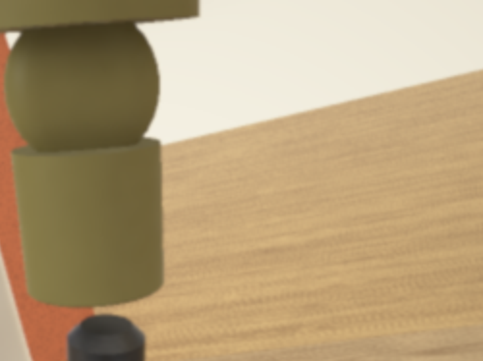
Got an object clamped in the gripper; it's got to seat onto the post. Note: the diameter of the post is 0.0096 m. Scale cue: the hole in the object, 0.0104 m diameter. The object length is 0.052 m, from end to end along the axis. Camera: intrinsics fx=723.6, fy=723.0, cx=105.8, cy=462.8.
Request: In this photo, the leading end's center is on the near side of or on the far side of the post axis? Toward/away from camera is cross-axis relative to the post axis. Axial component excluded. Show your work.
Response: Leading end at (95, 286), post at (106, 324)
Gap along the axis ≈ 3.7 mm
Pushed straight on, it lands at (96, 316)
Its miss has a component of 7.5 px to the far side
Scale that way ≈ 3.28 px/mm
Offset = 7.5 / 3.28 = 2.3 mm
Final answer: Far side
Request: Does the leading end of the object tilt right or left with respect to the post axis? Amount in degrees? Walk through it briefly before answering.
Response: Leading end at (95, 286)
20 mm back along its center line: (82, 99)
If it were straight, that would be at (94, 100)
The difference has a component of 11.8 px left
At about 9.61 px/mm, that's 11.8 / 9.61 = 1.2 mm
Its tail end leans asin(1.2 / 20) = 3° that way, so its leading end points right
Final answer: 3° right
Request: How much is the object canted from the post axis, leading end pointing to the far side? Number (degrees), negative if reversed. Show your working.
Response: If it were straight, the object would be seen about 70° from end-on
It's seen about 74° from end-on
Its tail end leans 74 - 70 = 4° to the far side, so its leading end points to the near side
Final answer: -4
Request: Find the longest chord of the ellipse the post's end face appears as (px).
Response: 52
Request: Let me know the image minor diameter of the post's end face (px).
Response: 21
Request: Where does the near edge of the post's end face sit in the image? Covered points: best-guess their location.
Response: (106, 334)
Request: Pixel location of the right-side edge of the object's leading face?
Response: (164, 282)
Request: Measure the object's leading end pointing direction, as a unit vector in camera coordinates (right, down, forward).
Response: [0.06, 0.86, 0.50]
